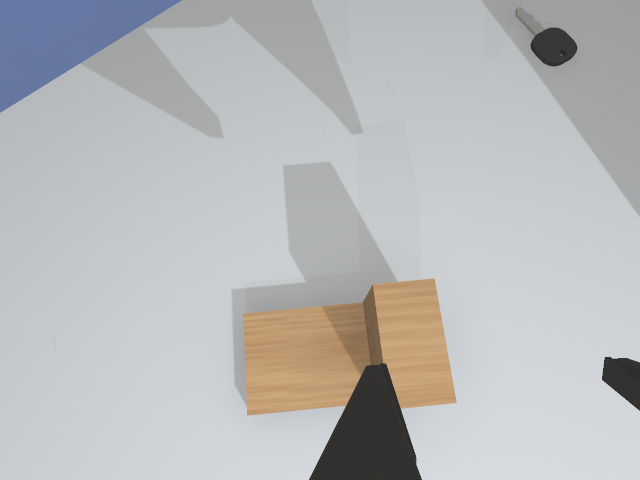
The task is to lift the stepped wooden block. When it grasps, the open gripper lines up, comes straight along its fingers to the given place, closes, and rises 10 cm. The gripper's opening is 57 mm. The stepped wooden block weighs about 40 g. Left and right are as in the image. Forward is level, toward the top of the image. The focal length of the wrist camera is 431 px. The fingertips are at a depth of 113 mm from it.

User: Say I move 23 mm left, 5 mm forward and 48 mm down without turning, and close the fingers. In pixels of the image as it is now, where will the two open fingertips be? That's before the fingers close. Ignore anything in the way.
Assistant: (305, 360) and (458, 356)

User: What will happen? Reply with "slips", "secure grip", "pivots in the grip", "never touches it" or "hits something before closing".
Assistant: secure grip

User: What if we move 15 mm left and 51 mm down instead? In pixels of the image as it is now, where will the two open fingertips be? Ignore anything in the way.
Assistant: (327, 374) and (479, 370)

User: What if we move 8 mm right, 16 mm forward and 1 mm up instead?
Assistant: (412, 312) and (622, 306)

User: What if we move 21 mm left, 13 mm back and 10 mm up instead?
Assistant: (304, 432) and (549, 425)

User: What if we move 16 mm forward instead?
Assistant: (383, 312) and (590, 306)

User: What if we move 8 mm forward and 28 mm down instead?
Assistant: (373, 349) and (545, 345)
